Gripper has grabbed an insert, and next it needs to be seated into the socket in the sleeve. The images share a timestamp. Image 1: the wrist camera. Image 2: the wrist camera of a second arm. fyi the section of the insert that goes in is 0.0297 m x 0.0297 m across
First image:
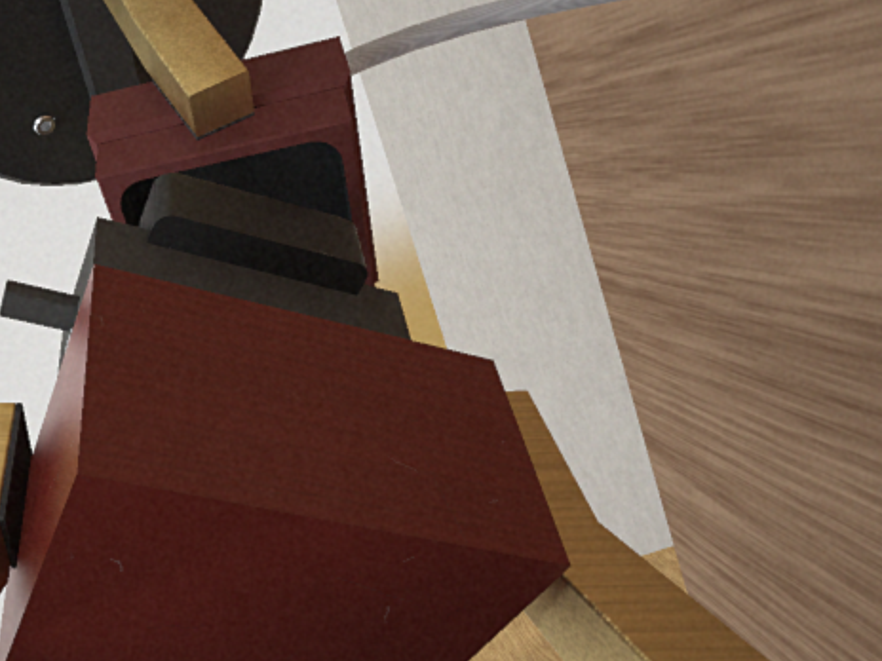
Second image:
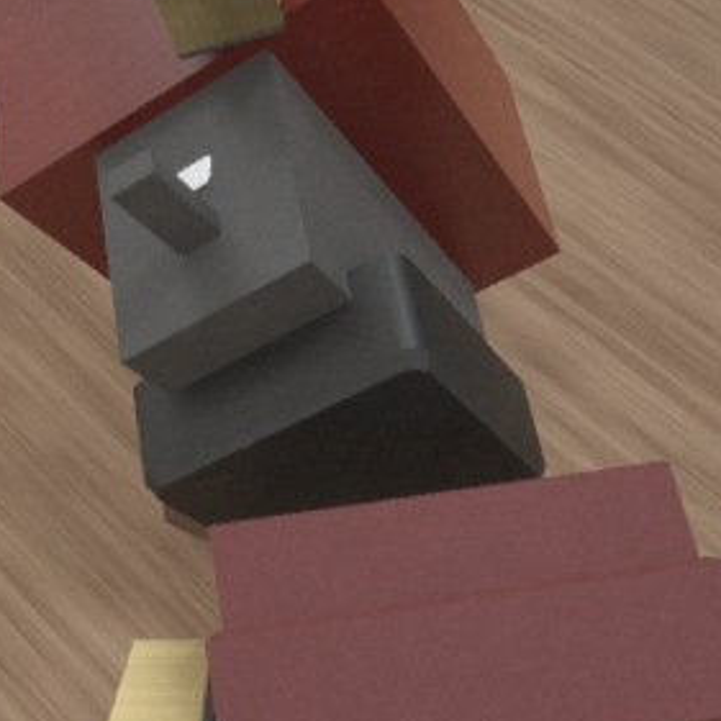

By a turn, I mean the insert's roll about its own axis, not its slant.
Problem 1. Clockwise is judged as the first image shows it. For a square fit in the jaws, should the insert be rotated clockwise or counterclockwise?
counterclockwise
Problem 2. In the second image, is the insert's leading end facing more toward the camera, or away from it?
toward
